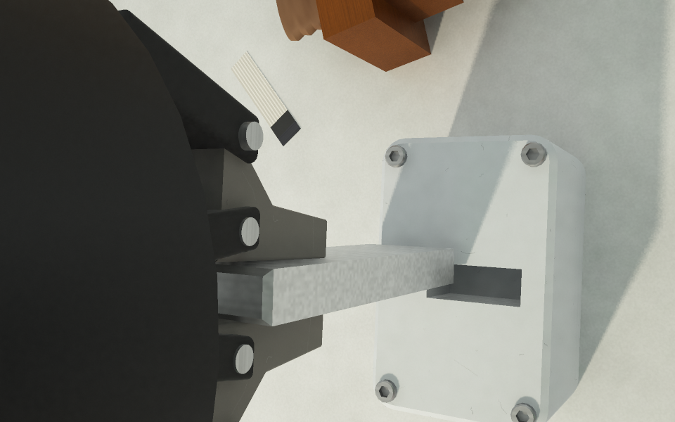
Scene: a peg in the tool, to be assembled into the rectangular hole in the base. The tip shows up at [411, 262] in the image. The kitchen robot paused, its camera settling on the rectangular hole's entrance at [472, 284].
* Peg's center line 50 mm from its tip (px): [313, 276]
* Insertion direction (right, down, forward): [0.49, 0.04, 0.87]
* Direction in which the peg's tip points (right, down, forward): [0.51, 0.01, 0.86]
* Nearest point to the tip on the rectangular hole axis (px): [469, 284]
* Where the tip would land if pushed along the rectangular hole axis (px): [415, 262]

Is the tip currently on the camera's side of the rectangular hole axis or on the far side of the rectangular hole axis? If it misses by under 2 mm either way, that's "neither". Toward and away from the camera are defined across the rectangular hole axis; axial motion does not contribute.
Far side

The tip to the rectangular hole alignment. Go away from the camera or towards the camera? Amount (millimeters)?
Towards, 15 mm

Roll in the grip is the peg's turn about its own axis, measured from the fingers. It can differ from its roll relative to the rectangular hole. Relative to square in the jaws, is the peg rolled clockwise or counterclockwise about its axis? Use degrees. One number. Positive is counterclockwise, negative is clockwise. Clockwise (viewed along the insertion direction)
0

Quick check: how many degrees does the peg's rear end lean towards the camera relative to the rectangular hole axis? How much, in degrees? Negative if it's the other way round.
-1

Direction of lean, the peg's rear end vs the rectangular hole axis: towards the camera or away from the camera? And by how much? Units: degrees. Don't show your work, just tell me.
Away, 1 degree

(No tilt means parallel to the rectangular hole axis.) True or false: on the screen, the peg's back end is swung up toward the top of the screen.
False

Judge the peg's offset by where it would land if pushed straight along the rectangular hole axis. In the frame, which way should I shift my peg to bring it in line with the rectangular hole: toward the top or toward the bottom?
bottom

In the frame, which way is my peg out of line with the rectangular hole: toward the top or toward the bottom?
top
